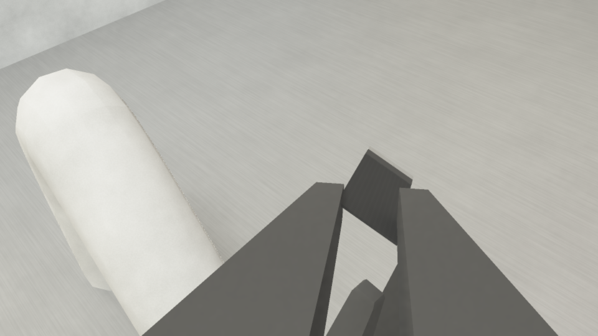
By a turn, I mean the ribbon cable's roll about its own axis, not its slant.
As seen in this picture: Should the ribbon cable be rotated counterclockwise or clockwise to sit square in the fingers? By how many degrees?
31° counterclockwise
